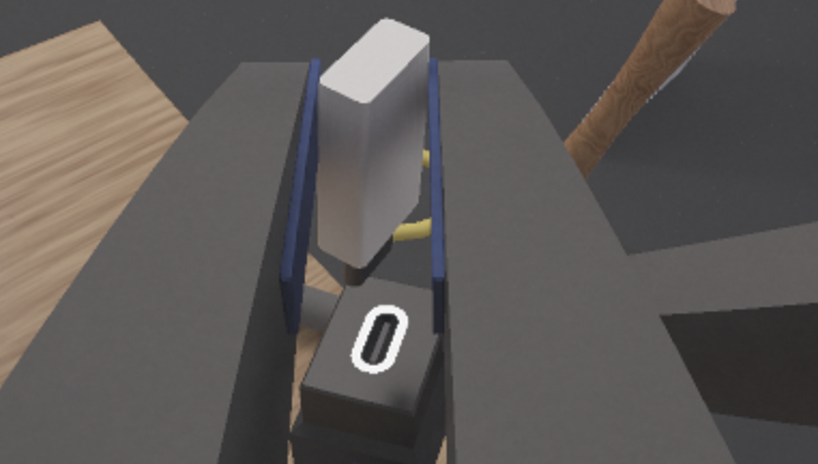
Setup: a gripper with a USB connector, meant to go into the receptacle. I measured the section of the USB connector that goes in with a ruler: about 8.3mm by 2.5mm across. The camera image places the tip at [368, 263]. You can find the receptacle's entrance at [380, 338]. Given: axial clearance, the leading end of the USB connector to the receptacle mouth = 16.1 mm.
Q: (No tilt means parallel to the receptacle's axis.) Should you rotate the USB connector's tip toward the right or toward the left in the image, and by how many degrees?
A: Toward the right, 2.3°
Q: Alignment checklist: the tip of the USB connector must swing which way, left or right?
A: right
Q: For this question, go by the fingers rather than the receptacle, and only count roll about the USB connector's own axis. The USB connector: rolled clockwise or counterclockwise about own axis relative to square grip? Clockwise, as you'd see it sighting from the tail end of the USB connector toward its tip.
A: Clockwise
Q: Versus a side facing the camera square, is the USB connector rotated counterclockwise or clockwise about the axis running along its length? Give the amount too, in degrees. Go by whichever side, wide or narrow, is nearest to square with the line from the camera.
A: 31.4° clockwise
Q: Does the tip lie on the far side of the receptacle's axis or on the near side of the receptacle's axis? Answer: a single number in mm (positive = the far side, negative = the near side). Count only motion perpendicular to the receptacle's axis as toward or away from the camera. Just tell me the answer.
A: -1.3
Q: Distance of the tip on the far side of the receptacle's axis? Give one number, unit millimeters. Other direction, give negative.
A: -1.3
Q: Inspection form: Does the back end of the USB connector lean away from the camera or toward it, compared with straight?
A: The back end leans 4.6° toward the camera.
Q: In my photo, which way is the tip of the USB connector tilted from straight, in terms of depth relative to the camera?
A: Away from the camera
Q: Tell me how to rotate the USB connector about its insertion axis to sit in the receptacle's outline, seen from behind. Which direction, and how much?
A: Counterclockwise, 15.6 degrees
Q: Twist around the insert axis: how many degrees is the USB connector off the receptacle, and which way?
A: 15.6°, clockwise
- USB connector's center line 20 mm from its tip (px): [372, 144]
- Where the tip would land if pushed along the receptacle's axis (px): [370, 346]
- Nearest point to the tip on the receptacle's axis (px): [378, 254]
